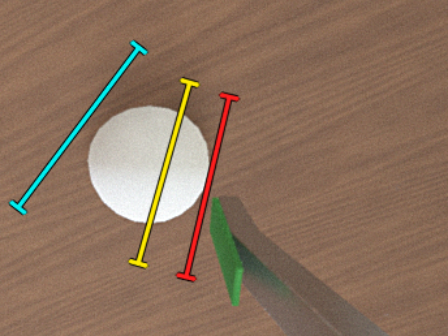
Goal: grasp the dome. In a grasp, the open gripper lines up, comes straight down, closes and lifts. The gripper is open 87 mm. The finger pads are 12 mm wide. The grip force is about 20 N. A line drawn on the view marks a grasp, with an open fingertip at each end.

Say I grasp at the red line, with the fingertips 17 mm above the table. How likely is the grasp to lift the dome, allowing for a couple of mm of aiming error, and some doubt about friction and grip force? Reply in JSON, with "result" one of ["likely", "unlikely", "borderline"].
{"result": "unlikely"}
